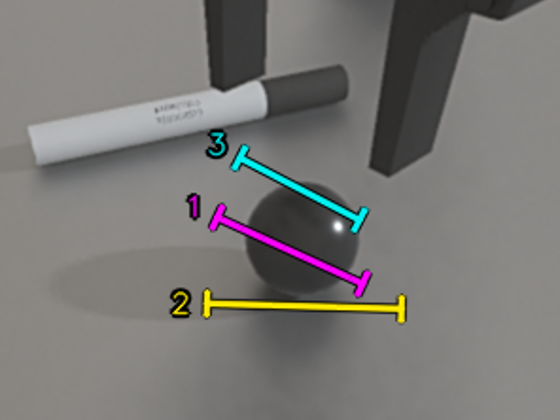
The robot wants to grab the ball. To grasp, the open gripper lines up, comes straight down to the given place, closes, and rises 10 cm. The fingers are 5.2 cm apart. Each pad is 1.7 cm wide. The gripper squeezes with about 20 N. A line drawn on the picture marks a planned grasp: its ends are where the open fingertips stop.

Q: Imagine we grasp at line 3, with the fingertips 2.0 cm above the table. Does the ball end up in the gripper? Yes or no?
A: No
